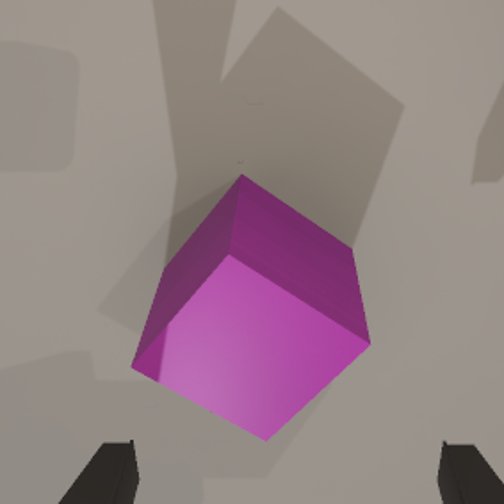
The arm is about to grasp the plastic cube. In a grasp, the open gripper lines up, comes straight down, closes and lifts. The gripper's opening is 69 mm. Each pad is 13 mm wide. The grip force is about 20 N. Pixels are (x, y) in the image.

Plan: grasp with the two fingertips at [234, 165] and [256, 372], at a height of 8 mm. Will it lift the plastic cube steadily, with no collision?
Yes
